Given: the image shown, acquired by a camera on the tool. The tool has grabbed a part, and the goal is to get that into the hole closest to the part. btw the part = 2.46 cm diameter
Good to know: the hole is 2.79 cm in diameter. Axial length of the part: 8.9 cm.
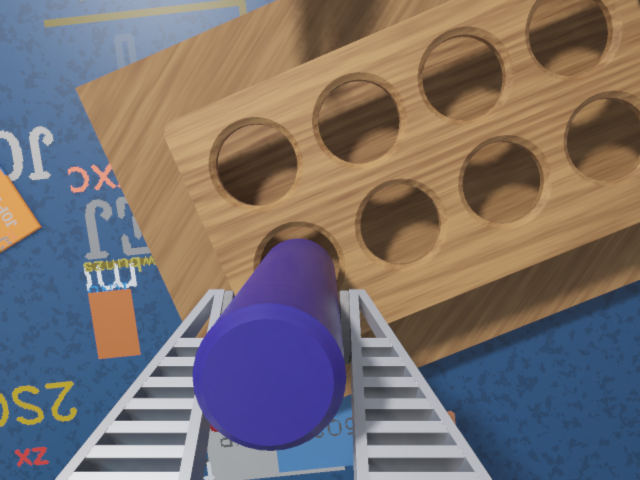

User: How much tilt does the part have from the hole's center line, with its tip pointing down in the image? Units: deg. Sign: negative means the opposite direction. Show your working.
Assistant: Tip at [298, 274]
50 mm back along its center line: [287, 315]
If it were straight, that would be at [287, 315]
The difference has a component of 0.0 px down in the image
At about 4.18 px/mm, that's 0.0 / 4.18 = 0.0 mm
Its back end leans asin(0.0 / 50) = 0° that way
=> 0

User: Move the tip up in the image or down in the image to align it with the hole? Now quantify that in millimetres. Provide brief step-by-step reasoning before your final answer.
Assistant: Tip at [298, 274], hole at [299, 267]
Gap along the axis ≈ 6.1 mm
Pushed straight in, it lands at [299, 271]
Its miss has a component of 3.7 px down in the image
Scale that way ≈ 2.86 px/mm
Offset = 3.7 / 2.86 = 1.3 mm
=> Up, 1.3 mm
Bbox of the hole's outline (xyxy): [259, 227, 339, 306]
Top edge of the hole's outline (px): [299, 227]
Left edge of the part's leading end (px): [267, 274]
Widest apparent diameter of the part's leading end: 62 px
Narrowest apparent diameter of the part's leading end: 60 px
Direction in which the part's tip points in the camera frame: [0.00, -0.11, 0.99]
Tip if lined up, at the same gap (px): [298, 270]
